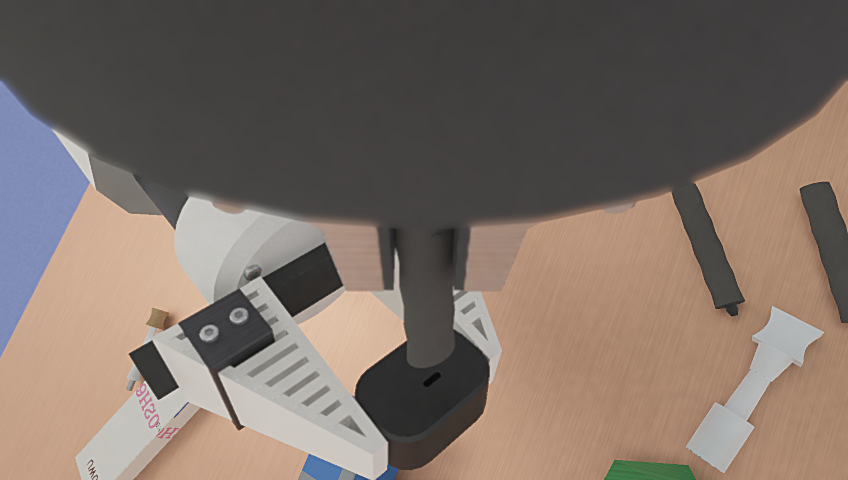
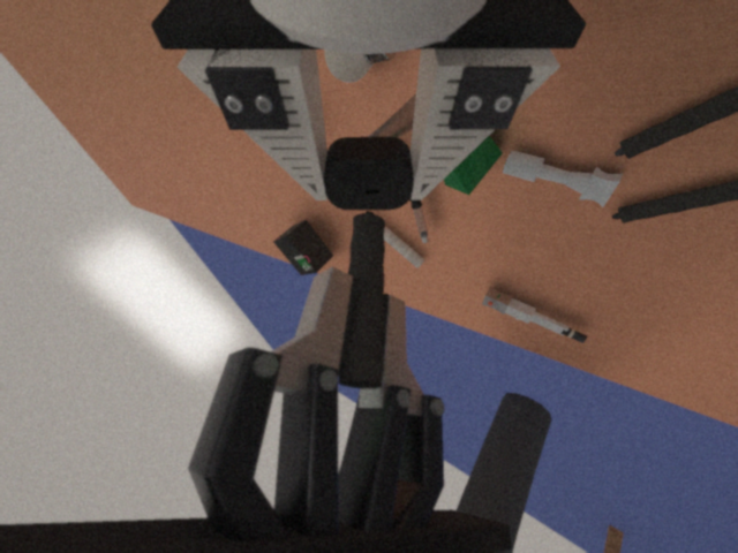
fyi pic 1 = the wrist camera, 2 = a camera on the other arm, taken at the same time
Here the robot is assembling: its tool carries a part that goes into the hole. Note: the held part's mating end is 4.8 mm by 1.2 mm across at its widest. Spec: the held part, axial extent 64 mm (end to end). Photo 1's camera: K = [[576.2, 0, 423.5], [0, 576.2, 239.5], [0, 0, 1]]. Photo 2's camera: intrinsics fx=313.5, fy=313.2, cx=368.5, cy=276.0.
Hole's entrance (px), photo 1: (432, 378)
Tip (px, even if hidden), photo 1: (431, 362)
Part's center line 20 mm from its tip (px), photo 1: (429, 311)
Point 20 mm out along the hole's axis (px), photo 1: (432, 331)
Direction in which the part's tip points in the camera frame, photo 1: [0.04, 0.69, 0.72]
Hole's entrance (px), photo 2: (372, 192)
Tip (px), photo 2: (369, 211)
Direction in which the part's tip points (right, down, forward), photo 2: [0.04, -0.81, 0.59]
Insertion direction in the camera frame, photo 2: [0.00, -0.81, 0.59]
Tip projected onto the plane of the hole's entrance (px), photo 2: (369, 194)
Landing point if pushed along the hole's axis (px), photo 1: (431, 384)

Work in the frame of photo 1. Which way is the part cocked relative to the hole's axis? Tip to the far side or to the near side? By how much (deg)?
1 degree to the far side

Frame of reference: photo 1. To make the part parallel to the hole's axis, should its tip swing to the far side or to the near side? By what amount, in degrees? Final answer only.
1 degree to the near side

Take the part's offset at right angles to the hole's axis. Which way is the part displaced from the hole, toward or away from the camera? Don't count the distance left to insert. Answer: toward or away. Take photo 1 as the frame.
toward

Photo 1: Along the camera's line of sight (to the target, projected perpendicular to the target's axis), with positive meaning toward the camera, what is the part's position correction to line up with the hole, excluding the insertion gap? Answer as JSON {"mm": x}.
{"mm": -1.6}

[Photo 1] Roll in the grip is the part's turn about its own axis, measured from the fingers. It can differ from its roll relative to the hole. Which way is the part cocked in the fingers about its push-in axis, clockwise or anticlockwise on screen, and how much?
anticlockwise, 31°

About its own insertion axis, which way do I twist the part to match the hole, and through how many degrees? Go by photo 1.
Counterclockwise, through 11 degrees.

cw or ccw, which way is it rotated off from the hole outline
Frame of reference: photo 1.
cw

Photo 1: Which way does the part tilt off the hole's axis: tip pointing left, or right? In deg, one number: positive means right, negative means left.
+2

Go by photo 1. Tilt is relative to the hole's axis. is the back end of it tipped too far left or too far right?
left

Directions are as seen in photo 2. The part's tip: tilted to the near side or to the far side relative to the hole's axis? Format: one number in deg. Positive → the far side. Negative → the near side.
0

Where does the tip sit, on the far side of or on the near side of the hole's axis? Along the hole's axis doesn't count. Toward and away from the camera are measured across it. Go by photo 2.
Far side

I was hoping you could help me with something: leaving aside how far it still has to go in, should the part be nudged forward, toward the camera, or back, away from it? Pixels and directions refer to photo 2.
forward
